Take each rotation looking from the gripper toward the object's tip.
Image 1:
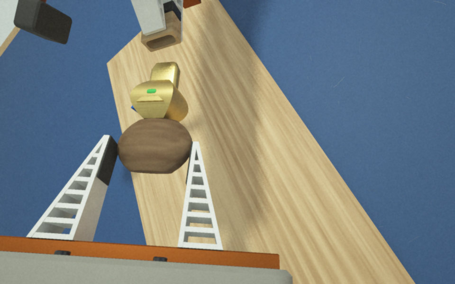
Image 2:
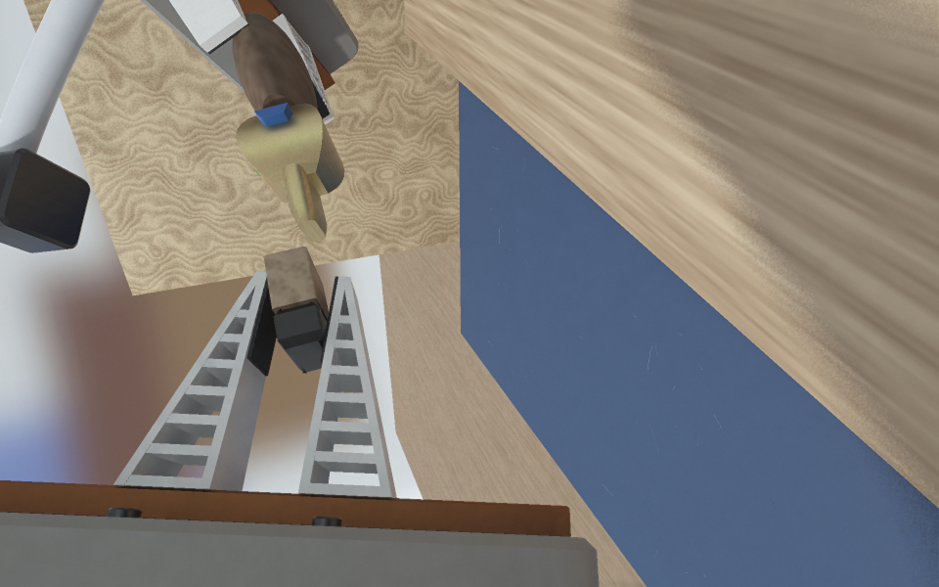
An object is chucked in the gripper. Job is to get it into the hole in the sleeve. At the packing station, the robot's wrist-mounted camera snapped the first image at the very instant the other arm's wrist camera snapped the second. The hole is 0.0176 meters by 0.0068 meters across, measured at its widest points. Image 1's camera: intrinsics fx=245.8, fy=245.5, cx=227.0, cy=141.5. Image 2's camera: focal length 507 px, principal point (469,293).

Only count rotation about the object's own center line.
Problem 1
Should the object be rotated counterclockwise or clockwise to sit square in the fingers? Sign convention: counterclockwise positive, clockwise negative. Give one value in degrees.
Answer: -13.9
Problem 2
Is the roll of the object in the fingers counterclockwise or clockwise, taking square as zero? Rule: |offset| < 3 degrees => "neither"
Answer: counterclockwise
